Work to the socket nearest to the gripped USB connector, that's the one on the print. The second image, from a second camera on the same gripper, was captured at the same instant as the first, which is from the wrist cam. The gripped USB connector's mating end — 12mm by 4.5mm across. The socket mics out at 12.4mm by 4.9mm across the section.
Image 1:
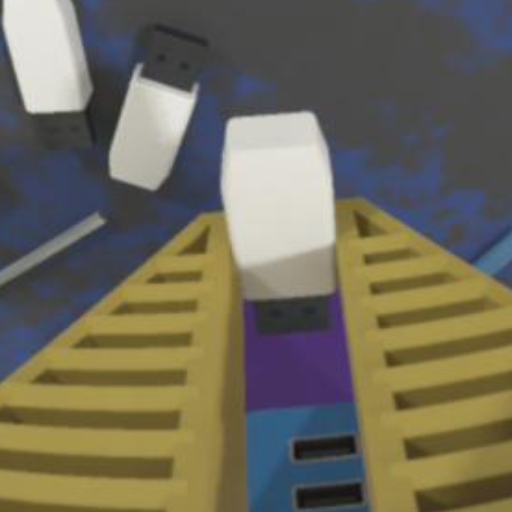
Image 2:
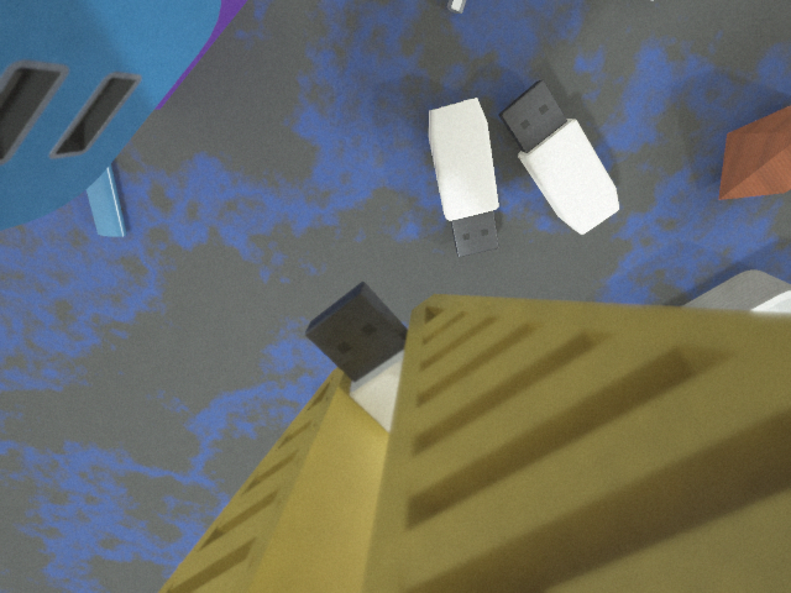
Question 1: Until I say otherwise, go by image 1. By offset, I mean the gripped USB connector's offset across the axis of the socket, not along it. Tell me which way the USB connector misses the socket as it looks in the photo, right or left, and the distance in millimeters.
Left, 2.1 millimeters
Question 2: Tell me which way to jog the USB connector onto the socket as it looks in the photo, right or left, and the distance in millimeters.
Right, 2.1 millimeters
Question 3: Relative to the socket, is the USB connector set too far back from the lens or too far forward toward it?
Too far back from the lens, 3.4 mm.
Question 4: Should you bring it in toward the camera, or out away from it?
In toward the camera
